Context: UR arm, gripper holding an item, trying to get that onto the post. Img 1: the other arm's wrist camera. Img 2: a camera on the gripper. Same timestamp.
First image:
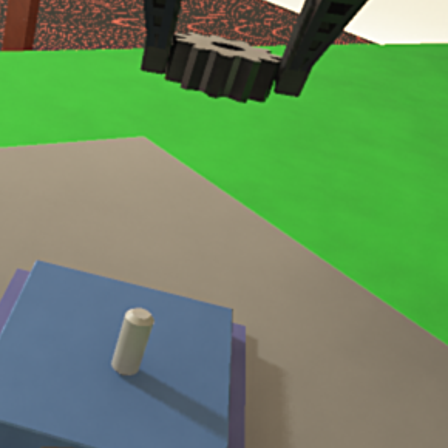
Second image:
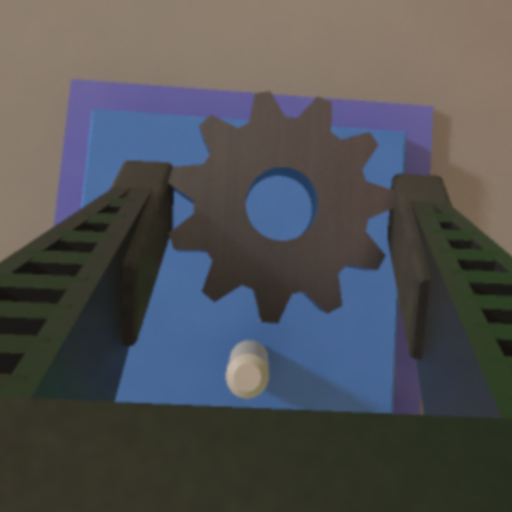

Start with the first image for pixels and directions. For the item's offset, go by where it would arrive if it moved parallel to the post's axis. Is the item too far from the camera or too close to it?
Too far from the camera, by 39 mm.
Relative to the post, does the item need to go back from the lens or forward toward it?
Forward toward the lens, 39 mm.
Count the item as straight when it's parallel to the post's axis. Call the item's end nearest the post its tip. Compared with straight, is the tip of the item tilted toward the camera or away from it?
The tip is tilted 4° toward the camera.
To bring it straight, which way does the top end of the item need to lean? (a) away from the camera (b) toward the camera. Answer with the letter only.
b
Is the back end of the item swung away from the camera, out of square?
Yes
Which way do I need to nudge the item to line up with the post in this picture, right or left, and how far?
Left, 1 mm
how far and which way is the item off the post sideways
1 mm right
